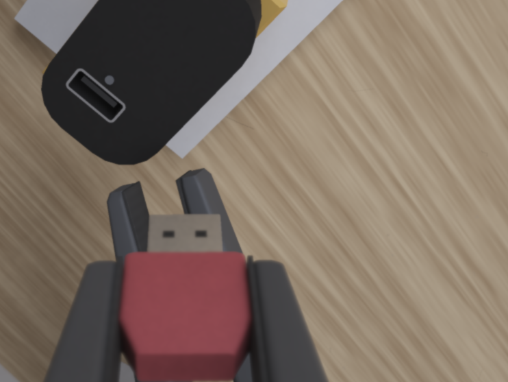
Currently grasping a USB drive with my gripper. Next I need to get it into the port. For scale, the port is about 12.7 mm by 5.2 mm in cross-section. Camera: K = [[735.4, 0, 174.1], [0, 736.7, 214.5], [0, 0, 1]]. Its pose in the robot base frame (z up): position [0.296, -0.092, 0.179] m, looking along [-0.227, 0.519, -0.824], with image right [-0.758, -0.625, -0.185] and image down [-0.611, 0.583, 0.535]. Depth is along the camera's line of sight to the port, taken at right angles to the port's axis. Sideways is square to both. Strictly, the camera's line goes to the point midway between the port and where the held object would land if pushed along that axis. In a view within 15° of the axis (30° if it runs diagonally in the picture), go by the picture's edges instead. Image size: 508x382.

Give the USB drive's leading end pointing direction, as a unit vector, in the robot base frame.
[0.17, 0.07, -0.98]
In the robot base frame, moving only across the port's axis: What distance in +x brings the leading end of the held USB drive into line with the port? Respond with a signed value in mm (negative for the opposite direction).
23
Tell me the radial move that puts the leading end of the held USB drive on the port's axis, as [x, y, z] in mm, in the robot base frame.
[23.0, 16.5, 0.0]
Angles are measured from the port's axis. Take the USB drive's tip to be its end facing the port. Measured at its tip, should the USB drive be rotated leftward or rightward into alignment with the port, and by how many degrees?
Rightward, 11°
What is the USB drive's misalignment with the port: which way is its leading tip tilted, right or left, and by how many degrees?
Left, 11 degrees
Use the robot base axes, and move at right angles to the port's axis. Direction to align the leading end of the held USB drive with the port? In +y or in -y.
+y
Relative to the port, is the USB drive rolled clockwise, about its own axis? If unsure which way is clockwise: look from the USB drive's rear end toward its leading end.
no
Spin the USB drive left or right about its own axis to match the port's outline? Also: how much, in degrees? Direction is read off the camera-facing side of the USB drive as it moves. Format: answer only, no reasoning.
40° right
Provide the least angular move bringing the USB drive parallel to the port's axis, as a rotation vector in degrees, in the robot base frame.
[-4, 10, 0]
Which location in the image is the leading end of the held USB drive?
[184, 224]
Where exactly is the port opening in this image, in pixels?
[95, 95]
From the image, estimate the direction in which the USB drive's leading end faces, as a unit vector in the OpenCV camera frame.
[0.01, -0.59, 0.81]
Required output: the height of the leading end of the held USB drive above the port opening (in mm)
45
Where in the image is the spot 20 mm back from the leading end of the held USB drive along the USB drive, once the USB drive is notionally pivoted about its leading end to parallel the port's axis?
[161, 297]
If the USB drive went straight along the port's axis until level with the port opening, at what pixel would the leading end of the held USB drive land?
[219, 113]
